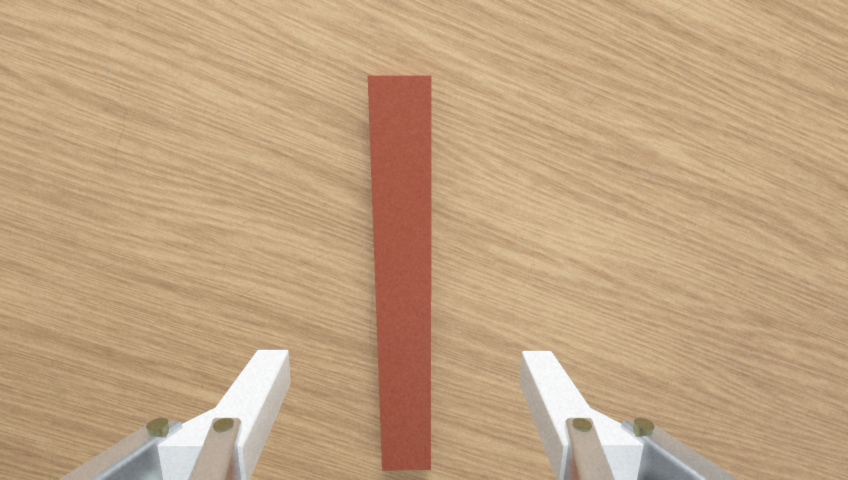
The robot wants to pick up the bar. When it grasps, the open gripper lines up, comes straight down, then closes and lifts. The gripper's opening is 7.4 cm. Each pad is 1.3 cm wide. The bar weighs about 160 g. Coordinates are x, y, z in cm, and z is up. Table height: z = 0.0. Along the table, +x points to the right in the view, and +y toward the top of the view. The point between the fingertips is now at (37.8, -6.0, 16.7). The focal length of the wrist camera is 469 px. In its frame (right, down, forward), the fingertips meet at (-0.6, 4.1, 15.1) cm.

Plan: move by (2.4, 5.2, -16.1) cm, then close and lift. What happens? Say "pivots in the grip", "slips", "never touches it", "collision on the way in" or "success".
collision on the way in
